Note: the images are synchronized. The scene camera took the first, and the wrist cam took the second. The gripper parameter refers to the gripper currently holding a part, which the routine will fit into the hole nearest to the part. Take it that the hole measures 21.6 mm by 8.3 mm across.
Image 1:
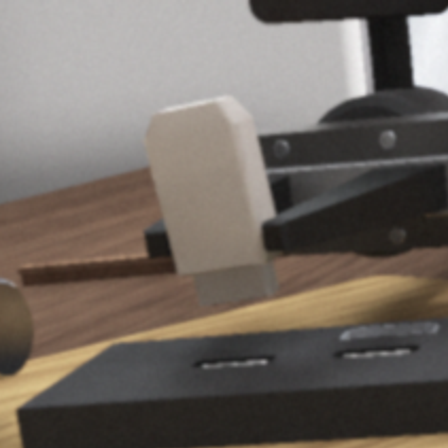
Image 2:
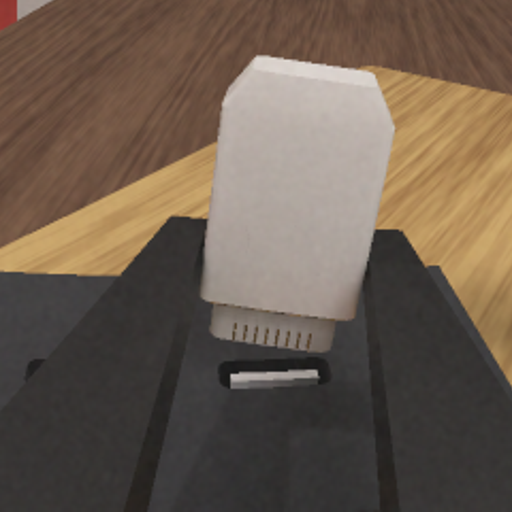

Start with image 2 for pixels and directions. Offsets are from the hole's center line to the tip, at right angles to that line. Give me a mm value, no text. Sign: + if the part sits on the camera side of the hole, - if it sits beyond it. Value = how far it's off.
6

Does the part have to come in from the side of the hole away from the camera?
No

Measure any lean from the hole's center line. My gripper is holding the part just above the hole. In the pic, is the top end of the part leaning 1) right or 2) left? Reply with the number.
1

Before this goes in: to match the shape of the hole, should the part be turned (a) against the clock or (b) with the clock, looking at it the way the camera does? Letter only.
a

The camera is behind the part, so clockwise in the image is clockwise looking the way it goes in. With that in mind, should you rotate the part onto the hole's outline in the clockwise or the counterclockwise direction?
Rotate it in the counterclockwise direction.

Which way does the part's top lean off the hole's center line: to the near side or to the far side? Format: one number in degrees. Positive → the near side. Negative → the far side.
-3

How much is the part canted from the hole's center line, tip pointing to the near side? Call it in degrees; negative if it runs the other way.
+3
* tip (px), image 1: (239, 298)
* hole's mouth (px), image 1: (233, 361)
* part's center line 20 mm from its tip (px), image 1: (220, 220)
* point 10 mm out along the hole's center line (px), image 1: (228, 322)
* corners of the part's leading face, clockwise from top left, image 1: (197, 307), (209, 299), (282, 288), (270, 296)
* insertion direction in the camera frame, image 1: [0.11, 0.94, 0.31]
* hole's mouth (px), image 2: (274, 372)
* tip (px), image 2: (271, 334)
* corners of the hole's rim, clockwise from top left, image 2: (216, 361), (326, 356), (334, 383), (219, 389)
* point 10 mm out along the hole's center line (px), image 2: (277, 333)
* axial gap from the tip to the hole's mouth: 15 mm
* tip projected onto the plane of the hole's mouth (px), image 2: (267, 394)
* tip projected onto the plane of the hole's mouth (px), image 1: (247, 355)
